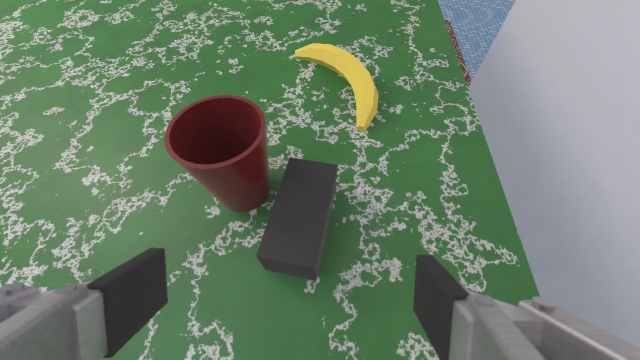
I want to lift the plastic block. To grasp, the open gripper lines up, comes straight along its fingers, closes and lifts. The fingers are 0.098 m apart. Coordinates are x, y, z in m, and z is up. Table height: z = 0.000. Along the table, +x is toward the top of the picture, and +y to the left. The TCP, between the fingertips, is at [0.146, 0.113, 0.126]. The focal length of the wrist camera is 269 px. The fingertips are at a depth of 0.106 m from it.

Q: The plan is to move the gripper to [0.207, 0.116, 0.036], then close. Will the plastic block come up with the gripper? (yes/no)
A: yes

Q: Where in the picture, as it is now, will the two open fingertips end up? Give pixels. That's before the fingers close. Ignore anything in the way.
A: [240, 223] and [363, 226]

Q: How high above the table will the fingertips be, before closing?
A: 0.036 m

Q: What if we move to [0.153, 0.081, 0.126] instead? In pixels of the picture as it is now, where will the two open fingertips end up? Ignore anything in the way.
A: [250, 258] and [491, 264]

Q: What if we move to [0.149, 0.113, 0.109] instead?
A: [186, 277] and [402, 283]

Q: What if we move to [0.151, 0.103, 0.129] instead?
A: [190, 258] and [438, 264]

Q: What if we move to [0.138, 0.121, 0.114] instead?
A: [155, 300] and [389, 307]

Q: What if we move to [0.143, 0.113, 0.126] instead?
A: [164, 283] and [415, 290]

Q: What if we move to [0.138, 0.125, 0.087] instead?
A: [176, 309] and [371, 315]

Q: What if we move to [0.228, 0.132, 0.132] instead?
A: [174, 117] and [353, 119]
